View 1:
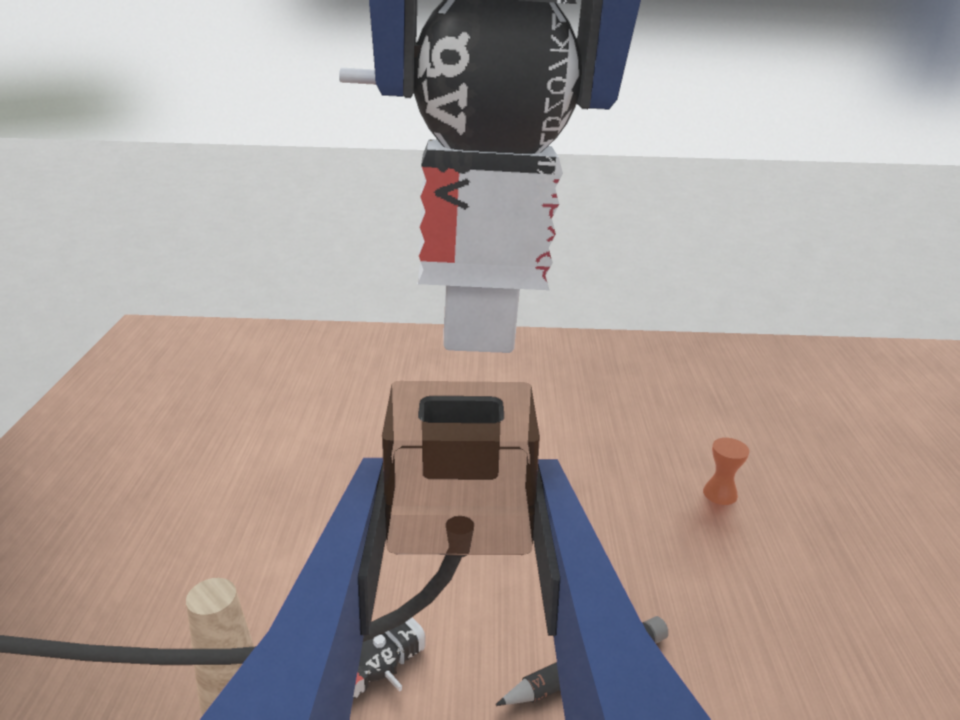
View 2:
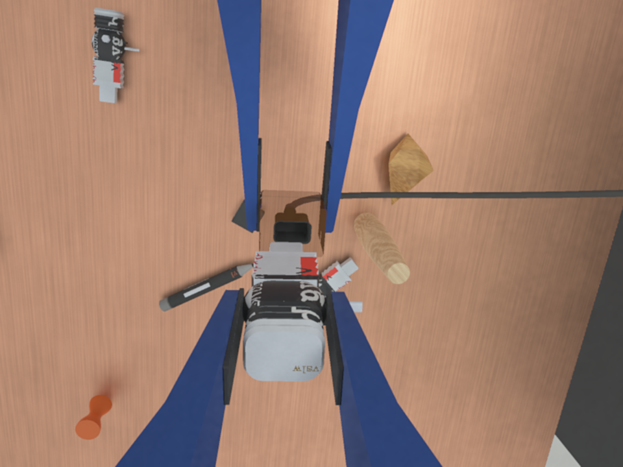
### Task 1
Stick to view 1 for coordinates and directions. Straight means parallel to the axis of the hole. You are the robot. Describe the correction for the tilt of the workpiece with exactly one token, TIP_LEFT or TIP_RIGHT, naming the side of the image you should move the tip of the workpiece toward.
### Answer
TIP_RIGHT
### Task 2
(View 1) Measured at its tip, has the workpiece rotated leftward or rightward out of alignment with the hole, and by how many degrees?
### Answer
Leftward, 2°
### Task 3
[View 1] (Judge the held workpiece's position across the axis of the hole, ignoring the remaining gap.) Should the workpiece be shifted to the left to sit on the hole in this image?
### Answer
Yes
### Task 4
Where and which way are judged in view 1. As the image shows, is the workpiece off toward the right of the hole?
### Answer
Yes
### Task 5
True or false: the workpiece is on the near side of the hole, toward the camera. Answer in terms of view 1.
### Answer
False
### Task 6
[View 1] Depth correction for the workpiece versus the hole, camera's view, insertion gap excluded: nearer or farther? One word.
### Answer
nearer
